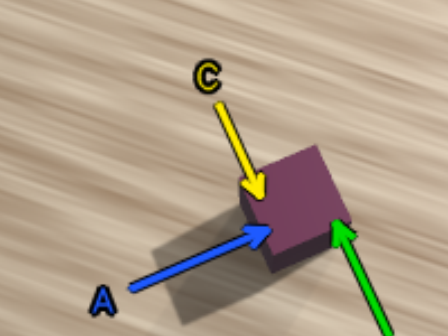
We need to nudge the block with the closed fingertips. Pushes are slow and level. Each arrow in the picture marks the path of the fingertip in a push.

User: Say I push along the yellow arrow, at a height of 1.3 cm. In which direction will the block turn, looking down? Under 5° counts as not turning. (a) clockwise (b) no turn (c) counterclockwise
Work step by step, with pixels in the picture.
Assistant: The push goes from [219, 105] to [260, 195].
In the picture, it goes mostly down.
The center of mass is at [292, 211].
The push's line passes left of the center of mass.
Pushing down, left of the center of mass, turns it counterclockwise.
Answer: c
